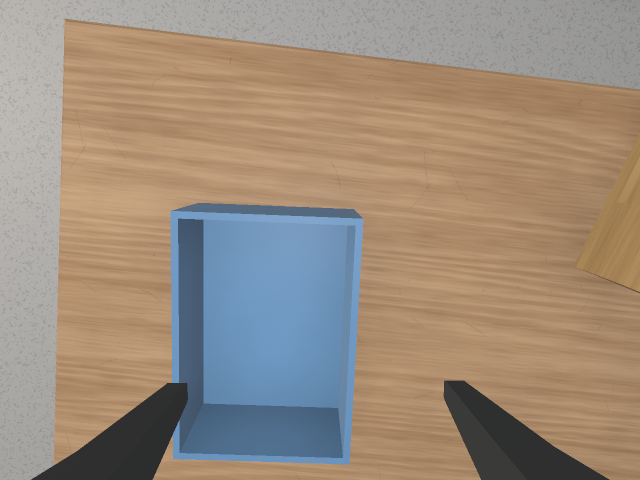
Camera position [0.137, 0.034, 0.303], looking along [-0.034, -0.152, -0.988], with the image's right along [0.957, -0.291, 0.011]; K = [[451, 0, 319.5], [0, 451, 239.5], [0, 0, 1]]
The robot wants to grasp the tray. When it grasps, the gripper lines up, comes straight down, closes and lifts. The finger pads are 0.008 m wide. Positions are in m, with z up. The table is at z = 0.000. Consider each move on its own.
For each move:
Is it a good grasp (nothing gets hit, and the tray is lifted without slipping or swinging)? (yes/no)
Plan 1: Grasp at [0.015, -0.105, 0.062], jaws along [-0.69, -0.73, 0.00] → no
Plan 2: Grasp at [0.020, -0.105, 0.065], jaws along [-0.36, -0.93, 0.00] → no
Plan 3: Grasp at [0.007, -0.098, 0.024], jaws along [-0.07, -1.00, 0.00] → no
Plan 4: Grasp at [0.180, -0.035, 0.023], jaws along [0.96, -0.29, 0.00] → yes
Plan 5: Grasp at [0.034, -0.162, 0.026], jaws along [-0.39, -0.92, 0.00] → no
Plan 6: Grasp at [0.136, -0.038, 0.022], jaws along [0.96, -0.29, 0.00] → yes
